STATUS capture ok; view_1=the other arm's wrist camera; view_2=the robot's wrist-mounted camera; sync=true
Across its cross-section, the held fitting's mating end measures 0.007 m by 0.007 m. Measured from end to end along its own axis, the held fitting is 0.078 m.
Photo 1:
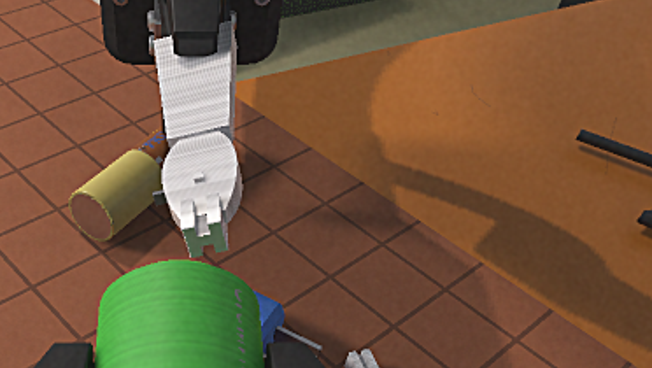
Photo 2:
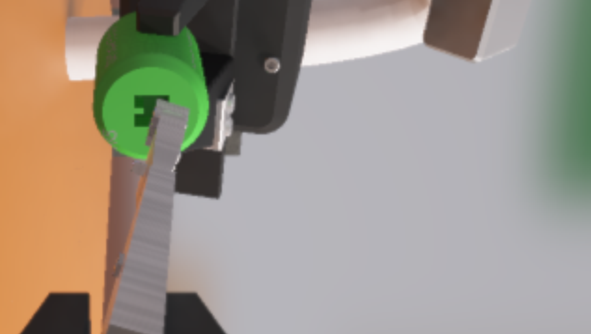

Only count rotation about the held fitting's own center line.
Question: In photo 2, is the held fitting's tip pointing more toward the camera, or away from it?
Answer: away
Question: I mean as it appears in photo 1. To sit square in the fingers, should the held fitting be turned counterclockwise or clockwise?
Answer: clockwise
